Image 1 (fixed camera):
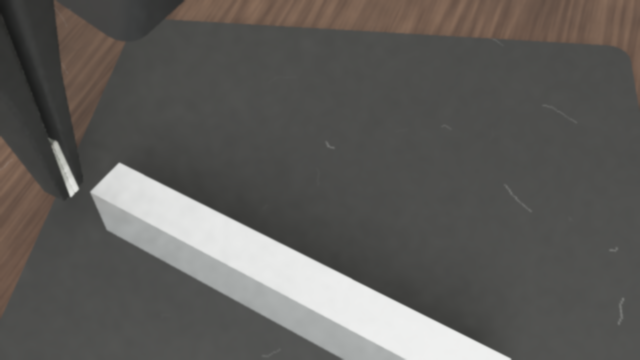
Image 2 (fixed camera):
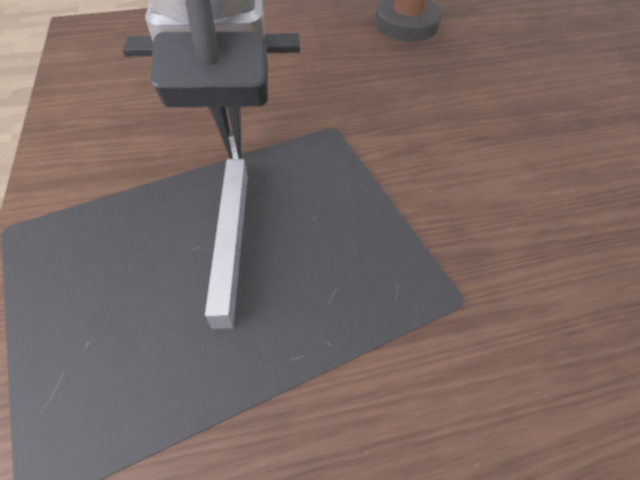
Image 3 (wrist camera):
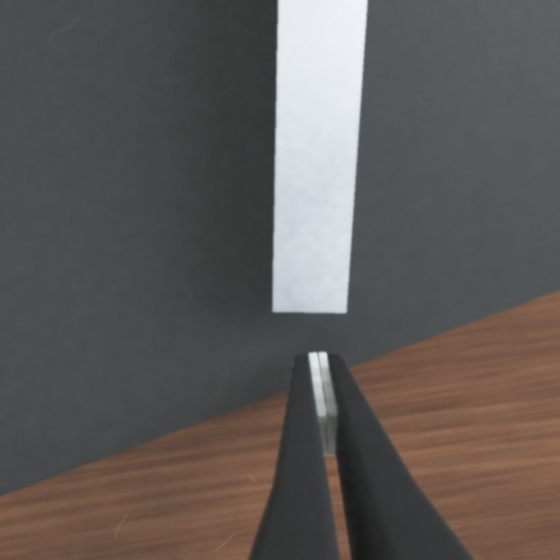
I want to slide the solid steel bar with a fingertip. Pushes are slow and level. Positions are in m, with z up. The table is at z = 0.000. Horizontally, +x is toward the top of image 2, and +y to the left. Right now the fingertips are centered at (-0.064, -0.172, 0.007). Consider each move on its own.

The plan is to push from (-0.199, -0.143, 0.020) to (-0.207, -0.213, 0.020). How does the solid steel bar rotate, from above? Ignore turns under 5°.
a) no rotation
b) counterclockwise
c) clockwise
b

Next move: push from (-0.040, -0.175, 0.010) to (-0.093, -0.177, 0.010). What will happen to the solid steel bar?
It slides along with almost no turn.

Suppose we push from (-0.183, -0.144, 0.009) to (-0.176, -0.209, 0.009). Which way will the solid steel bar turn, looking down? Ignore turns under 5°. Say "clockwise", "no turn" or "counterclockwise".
counterclockwise

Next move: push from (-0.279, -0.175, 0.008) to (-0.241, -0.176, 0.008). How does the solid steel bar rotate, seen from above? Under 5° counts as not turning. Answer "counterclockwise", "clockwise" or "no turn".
no turn

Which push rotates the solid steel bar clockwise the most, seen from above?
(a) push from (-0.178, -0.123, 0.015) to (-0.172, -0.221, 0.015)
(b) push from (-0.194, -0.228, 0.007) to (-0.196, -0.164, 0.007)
(b)

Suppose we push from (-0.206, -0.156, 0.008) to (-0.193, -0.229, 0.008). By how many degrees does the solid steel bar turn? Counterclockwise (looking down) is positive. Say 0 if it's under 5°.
43

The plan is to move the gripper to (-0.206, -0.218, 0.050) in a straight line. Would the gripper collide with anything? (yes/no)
yes

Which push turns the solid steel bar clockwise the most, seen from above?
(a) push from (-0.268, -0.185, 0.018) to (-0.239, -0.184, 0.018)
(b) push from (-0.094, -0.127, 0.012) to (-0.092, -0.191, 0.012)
(b)
